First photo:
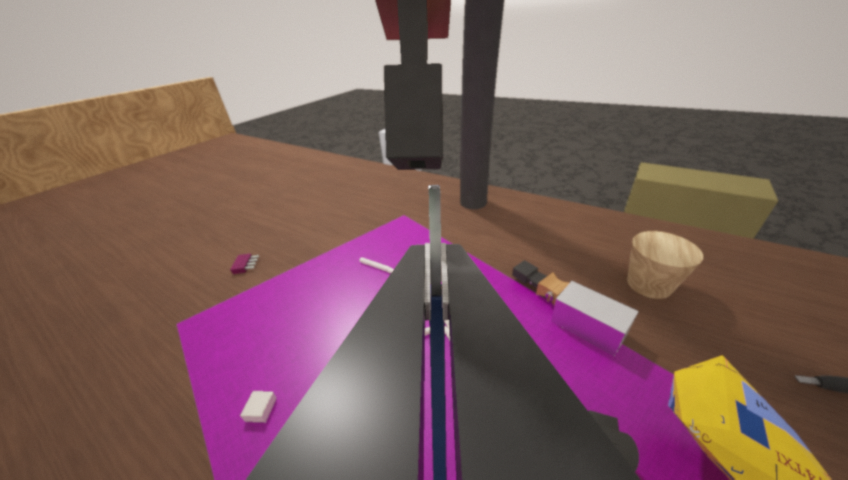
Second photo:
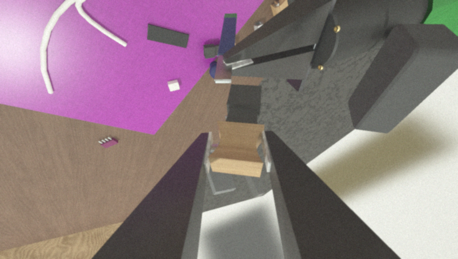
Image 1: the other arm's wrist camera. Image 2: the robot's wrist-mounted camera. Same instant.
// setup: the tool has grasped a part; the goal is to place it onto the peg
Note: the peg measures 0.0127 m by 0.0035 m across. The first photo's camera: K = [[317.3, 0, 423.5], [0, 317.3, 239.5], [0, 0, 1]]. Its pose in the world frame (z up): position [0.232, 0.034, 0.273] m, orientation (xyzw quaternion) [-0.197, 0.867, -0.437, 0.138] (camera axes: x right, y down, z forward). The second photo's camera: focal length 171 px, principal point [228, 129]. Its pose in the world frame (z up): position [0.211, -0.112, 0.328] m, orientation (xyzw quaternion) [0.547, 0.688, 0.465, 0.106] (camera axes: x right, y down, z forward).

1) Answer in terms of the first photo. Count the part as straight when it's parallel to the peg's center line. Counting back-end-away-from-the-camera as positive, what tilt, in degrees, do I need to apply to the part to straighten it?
-5 degrees
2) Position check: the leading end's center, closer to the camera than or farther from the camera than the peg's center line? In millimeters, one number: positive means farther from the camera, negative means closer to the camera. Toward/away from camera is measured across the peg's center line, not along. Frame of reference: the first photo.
-17.6
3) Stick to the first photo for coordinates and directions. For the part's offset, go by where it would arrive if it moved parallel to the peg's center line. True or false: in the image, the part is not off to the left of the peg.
False
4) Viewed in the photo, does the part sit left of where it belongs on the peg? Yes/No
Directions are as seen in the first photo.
Yes
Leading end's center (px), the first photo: [416, 164]
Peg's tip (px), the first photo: [434, 185]
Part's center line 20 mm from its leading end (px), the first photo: [415, 84]
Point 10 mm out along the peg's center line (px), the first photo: [433, 153]
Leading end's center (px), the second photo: [246, 91]
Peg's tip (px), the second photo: [222, 82]
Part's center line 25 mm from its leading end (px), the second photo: [242, 116]
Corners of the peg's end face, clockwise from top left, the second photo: [214, 80], [230, 80], [231, 83], [214, 83]
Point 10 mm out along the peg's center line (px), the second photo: [221, 90]
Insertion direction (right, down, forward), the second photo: [0.06, -0.80, 0.59]
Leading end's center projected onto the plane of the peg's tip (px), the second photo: [245, 86]
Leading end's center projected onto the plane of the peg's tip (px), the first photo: [417, 187]
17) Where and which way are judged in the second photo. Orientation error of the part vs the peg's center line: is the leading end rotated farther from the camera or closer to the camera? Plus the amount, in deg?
0°
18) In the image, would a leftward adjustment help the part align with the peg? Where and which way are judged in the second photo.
Yes
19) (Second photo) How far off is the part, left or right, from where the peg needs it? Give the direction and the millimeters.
18.0 mm right
